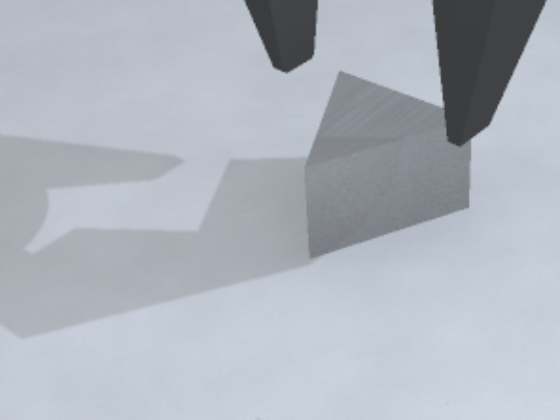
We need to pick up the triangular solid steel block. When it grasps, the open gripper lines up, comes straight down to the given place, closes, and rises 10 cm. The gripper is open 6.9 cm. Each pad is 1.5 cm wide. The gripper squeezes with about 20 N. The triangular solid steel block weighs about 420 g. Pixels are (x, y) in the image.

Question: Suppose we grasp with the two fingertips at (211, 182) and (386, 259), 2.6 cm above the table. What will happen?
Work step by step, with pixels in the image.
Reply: Way in: clear.
Between the pads: nothing. They close 0.4 cm to the side of it.
Answer: The fingers miss it, and close on air.
